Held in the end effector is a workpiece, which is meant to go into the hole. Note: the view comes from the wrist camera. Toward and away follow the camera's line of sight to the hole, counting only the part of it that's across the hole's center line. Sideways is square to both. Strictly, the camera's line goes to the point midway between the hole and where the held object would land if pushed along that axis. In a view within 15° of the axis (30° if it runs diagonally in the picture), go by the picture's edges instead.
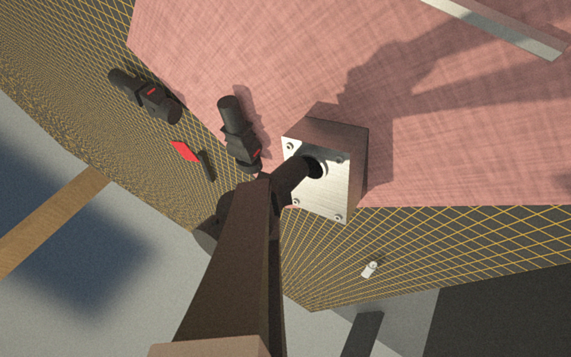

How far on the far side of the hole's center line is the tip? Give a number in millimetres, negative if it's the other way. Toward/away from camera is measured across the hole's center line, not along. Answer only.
+4.8
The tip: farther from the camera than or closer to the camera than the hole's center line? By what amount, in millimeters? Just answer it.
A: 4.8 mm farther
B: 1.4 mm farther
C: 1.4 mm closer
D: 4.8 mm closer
A
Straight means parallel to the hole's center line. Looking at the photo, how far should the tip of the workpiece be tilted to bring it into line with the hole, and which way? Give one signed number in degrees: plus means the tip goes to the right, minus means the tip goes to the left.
-4°
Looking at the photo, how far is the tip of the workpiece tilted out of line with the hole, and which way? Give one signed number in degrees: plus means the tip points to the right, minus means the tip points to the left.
4°
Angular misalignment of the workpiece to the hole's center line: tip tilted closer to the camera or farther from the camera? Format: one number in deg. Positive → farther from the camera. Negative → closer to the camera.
+1
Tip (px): (298, 166)
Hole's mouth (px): (310, 168)
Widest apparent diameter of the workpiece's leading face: 25 px
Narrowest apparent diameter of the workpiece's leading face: 17 px
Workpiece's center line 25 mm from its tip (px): (273, 189)
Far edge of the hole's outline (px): (304, 174)
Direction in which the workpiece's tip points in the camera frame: [0.58, -0.53, 0.62]
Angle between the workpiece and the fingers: 35°
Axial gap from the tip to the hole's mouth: 1.1 mm
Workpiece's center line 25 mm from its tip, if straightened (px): (275, 191)
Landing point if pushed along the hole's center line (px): (299, 165)
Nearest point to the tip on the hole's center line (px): (310, 169)
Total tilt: 4°
